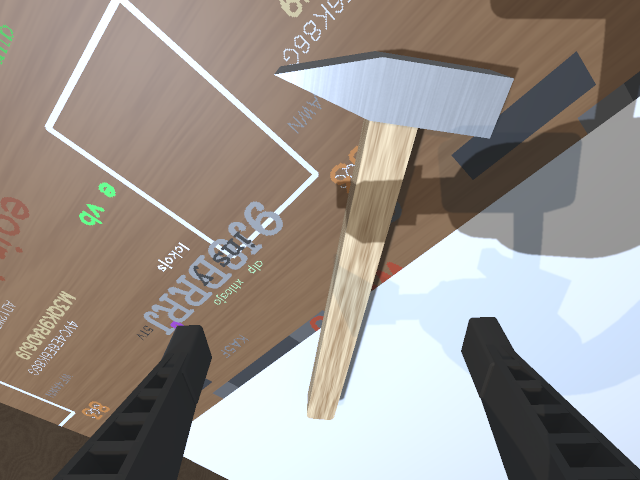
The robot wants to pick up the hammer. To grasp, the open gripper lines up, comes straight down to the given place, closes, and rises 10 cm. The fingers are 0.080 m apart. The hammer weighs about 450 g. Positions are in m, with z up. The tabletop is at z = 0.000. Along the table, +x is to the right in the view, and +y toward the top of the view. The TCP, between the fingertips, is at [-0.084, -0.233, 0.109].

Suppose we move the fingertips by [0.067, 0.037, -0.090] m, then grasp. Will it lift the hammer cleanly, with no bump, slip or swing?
No.

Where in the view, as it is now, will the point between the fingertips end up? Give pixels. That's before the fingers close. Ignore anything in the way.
[474, 134]

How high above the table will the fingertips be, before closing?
0.019 m
